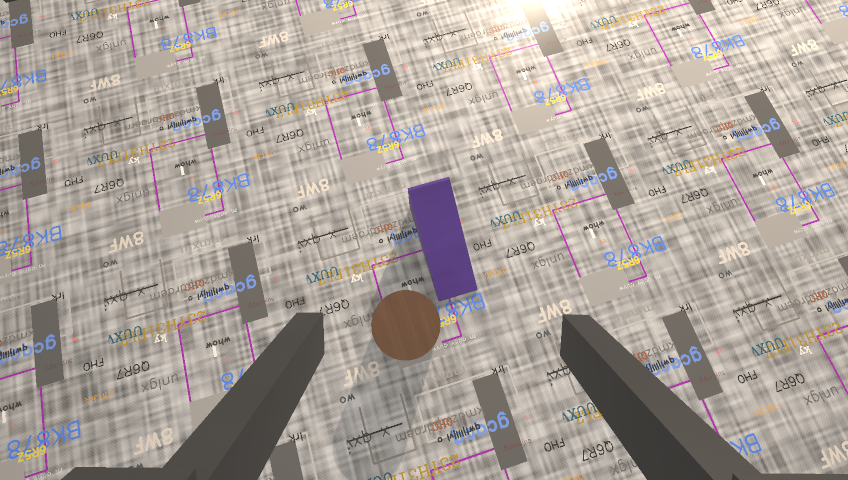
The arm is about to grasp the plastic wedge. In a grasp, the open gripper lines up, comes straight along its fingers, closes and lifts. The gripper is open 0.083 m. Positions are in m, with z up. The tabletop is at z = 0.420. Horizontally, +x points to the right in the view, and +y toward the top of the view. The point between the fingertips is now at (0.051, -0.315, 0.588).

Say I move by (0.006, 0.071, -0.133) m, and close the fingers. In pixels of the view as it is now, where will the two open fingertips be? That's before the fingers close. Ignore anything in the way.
(382, 236) and (500, 237)

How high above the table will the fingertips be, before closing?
0.036 m

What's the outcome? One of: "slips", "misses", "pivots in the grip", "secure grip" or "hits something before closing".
misses

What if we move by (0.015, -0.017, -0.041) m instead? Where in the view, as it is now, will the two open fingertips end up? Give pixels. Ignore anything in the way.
(378, 376) and (569, 378)

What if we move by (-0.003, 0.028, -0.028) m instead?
(336, 268) and (527, 270)

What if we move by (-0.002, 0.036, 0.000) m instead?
(325, 234) and (548, 236)

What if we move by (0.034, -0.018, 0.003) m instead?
(420, 387) and (669, 389)

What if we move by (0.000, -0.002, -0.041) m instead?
(345, 340) and (531, 342)

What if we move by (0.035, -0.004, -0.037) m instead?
(424, 346) and (614, 347)

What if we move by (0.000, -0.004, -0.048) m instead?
(348, 344) and (527, 346)

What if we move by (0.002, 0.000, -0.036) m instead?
(348, 335) and (539, 337)
